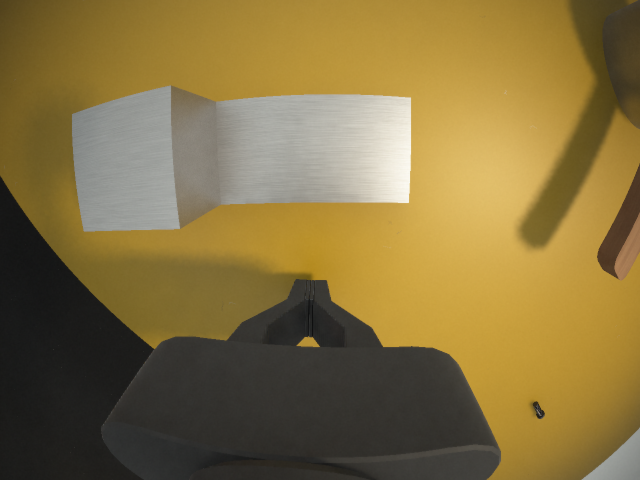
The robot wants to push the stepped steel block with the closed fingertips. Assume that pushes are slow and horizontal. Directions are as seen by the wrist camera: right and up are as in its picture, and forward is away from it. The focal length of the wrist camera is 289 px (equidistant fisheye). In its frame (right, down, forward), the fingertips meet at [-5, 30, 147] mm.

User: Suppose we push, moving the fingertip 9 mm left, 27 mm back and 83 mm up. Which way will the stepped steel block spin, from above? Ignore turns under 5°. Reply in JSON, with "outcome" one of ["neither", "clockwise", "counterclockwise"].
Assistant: {"outcome": "counterclockwise"}

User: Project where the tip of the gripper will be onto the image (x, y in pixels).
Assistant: [288, 121]

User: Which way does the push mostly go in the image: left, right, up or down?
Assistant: up

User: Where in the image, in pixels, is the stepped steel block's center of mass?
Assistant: [203, 154]
